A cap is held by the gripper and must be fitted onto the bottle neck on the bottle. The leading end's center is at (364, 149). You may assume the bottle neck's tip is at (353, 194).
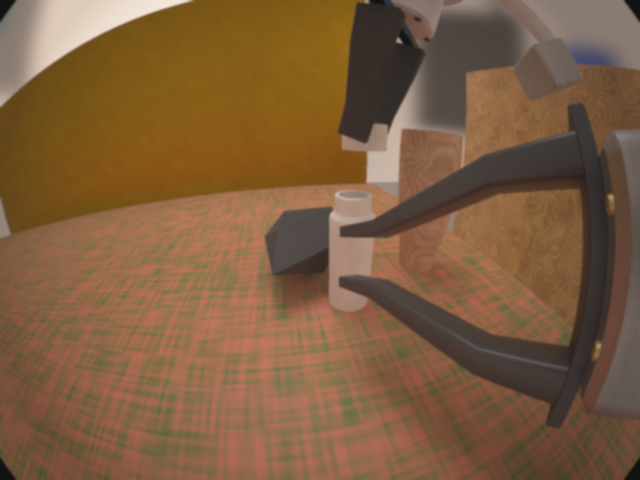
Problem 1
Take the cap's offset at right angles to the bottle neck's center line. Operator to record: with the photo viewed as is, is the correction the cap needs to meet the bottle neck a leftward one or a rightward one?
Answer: Leftward
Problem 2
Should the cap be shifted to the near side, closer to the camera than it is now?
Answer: Yes
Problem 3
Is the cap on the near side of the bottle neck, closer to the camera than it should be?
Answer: No
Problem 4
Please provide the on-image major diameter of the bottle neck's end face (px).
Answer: 36
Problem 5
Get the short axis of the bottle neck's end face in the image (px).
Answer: 9
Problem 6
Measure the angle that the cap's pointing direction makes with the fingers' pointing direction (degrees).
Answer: 18
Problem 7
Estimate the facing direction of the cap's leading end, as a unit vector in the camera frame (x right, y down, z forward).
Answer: [0.01, 0.90, 0.43]
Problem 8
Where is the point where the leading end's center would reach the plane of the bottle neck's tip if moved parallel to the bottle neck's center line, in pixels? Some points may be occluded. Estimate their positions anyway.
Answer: (363, 189)
